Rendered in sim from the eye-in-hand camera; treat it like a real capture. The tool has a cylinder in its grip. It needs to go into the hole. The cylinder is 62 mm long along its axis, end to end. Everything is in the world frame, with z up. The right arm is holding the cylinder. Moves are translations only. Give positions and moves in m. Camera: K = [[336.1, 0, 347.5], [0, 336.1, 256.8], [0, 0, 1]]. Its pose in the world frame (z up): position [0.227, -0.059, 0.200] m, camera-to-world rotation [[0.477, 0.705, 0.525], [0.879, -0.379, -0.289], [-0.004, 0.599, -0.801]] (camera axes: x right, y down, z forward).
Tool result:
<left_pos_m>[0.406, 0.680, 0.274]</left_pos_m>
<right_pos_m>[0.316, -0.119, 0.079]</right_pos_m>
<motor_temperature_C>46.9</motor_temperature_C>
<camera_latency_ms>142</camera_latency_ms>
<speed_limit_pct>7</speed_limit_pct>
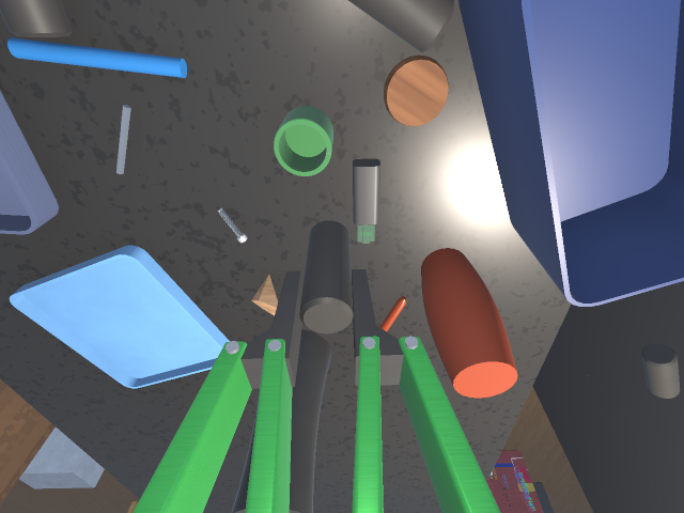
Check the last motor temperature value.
46.9 C
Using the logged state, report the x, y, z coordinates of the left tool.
[0.406, 0.680, 0.274]
